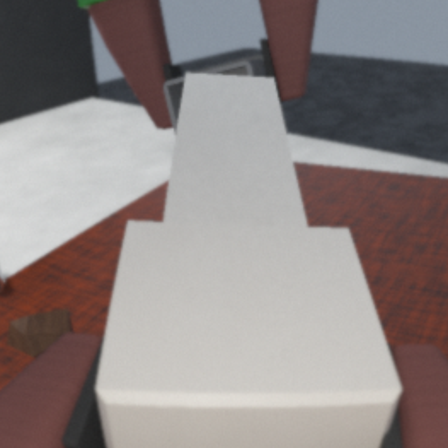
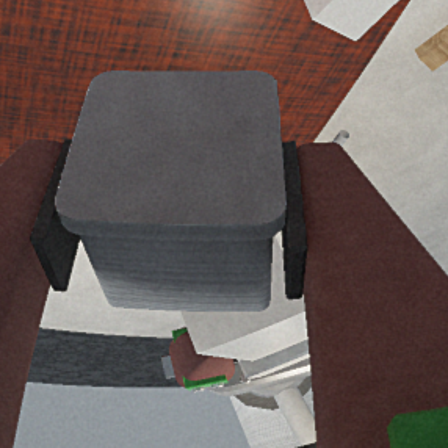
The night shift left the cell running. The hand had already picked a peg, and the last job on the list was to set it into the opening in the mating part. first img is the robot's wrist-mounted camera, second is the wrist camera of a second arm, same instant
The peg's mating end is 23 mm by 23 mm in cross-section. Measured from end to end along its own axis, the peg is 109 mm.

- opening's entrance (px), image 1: [215, 116]
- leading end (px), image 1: [227, 115]
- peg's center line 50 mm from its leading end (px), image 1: [229, 217]
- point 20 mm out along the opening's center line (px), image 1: [197, 125]
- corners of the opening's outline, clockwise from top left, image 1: [167, 85], [245, 65], [266, 148], [187, 166]
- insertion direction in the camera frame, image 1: [0.05, -0.19, 0.98]
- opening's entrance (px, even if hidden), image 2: [191, 244]
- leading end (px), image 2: [230, 280]
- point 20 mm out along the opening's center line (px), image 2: [199, 294]
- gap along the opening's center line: 13.1 mm
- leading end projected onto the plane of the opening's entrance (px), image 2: [228, 245]
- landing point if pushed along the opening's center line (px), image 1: [237, 110]
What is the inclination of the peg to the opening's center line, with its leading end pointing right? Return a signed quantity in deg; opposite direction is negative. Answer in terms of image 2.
-10
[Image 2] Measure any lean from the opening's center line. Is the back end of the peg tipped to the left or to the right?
right
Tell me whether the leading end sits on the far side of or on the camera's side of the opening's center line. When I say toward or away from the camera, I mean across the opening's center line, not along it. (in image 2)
camera's side
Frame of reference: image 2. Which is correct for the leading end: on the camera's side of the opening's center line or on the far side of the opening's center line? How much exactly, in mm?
camera's side, 1.1 mm
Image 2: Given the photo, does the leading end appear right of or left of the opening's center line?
right
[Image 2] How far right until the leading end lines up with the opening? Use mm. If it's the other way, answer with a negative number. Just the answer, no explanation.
-6.5
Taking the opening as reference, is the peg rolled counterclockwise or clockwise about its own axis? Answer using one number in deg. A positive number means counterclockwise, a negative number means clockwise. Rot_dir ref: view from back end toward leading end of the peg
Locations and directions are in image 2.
-20
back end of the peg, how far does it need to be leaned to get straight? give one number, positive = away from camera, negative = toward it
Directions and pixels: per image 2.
-18°
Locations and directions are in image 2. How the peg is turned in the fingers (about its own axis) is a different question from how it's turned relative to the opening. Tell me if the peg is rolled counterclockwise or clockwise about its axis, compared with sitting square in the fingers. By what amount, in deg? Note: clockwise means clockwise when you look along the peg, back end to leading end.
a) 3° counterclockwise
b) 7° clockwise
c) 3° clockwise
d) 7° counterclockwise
b
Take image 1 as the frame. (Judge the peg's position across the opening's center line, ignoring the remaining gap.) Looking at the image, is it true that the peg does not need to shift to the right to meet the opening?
Yes
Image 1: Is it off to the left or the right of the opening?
right
